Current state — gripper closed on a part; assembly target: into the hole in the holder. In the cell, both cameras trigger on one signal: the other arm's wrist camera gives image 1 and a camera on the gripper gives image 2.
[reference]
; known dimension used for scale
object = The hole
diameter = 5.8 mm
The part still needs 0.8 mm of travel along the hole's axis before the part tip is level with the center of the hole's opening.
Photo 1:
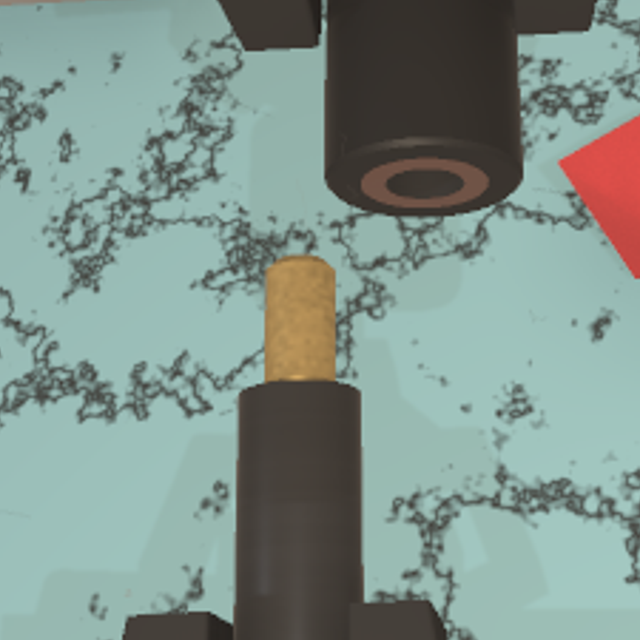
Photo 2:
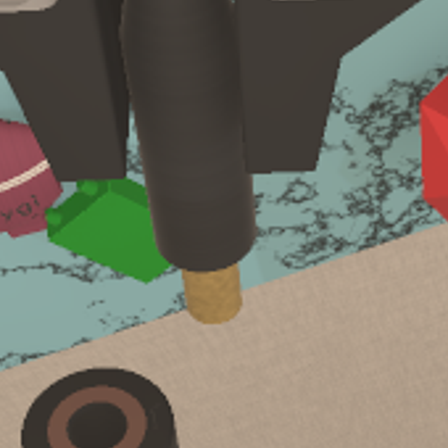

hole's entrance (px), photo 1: (424, 183)
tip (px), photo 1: (300, 262)
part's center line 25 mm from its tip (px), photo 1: (299, 579)
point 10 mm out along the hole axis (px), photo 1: (427, 314)
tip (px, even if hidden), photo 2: (214, 307)
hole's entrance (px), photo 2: (97, 426)
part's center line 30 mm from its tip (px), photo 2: (185, 76)
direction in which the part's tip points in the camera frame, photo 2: [0.05, 0.59, 0.81]
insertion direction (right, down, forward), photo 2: [0.04, 0.59, 0.81]
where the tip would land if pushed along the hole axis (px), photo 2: (215, 313)
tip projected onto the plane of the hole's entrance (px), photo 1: (300, 252)
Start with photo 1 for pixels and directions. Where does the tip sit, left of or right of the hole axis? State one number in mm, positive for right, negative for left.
-9
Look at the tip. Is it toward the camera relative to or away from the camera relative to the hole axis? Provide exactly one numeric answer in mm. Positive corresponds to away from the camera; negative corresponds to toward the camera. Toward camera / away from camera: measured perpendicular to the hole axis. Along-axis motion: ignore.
+14
